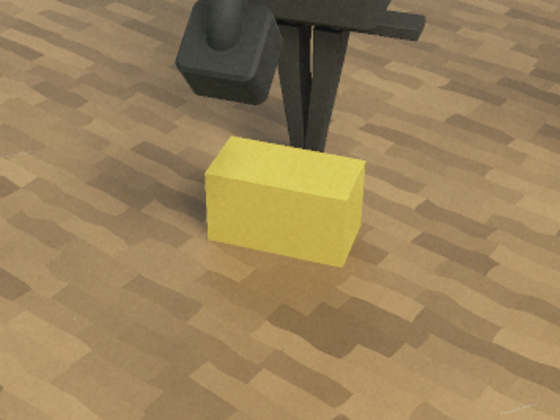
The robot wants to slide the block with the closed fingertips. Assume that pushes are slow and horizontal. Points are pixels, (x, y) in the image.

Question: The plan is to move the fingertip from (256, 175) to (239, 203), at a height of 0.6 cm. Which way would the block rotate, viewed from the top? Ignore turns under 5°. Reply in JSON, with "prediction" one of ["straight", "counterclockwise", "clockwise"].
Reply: {"prediction": "counterclockwise"}
